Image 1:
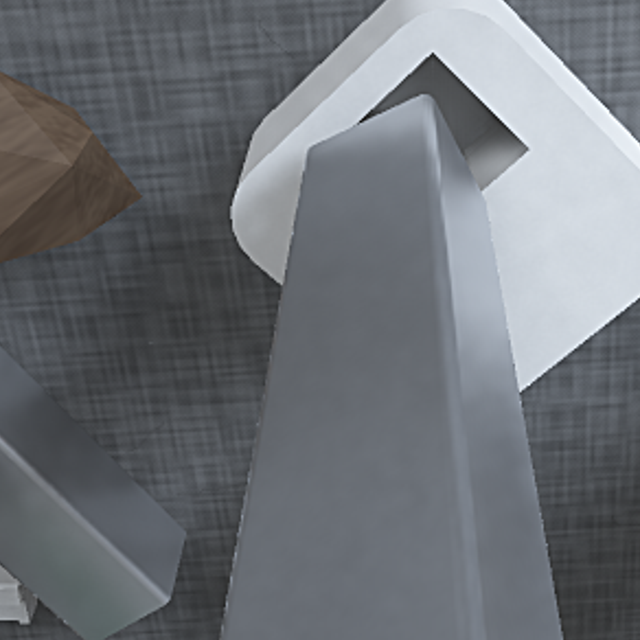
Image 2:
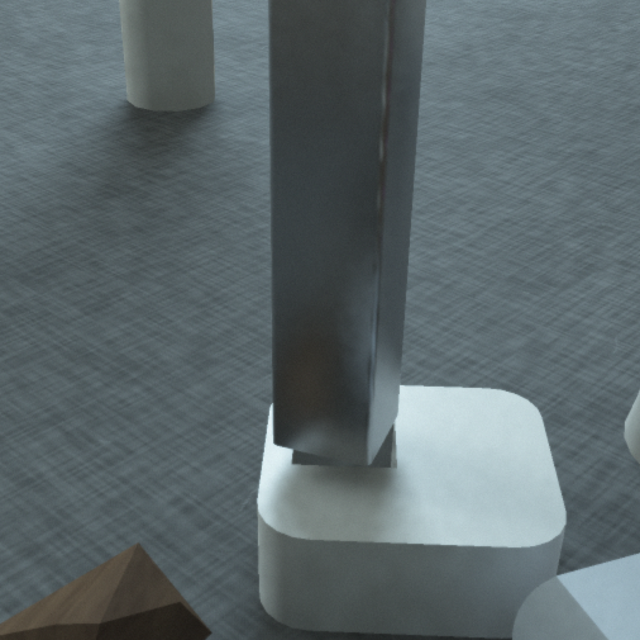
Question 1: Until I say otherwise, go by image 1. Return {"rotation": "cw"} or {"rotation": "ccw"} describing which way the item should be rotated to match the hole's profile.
{"rotation": "ccw"}
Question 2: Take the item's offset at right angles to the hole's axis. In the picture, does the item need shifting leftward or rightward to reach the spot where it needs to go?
It needs shifting rightward.
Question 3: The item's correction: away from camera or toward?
Toward the camera.
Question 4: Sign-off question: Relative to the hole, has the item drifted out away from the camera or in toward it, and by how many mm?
Out away from the camera, 2 mm
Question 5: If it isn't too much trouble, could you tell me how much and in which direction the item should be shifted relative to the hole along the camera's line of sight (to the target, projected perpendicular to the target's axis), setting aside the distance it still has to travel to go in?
2 mm toward the camera
